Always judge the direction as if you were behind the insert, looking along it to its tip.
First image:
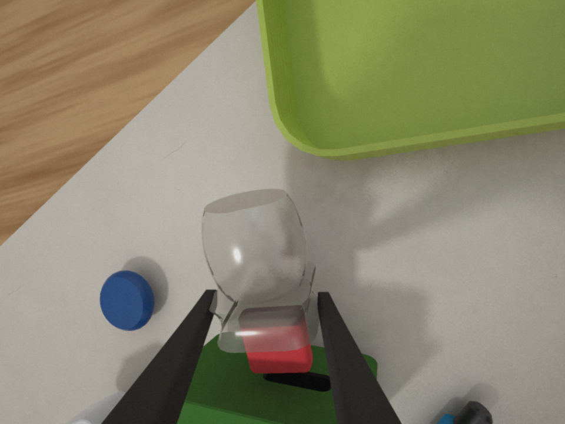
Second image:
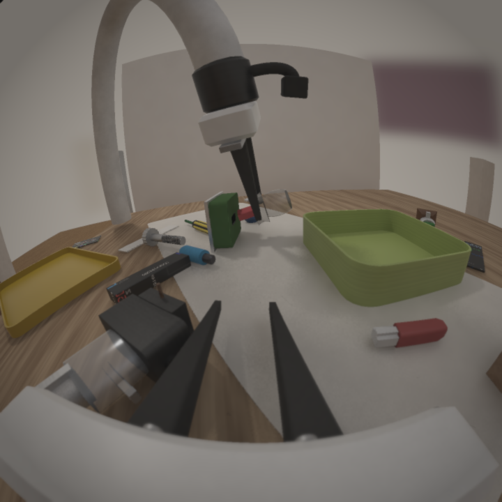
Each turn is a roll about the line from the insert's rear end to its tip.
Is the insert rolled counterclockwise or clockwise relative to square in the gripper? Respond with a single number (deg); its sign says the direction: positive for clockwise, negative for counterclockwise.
11

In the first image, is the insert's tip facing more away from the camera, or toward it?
Away
